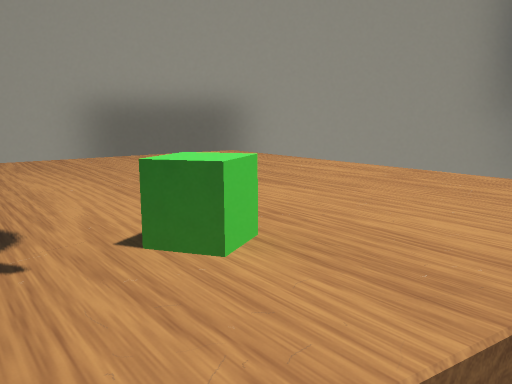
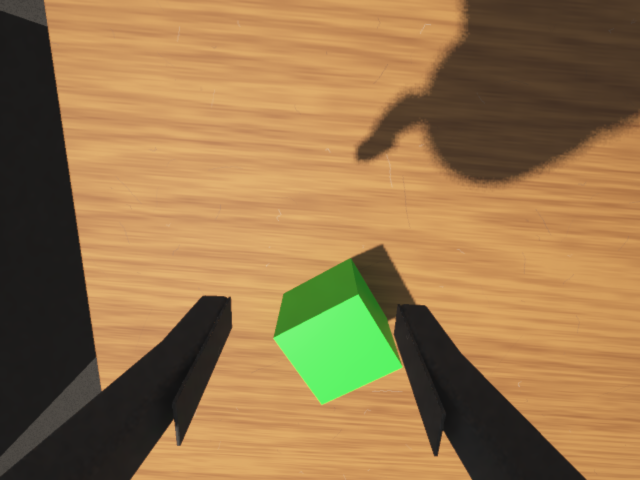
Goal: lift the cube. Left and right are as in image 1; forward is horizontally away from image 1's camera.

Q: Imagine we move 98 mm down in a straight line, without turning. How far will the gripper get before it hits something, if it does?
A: All the way
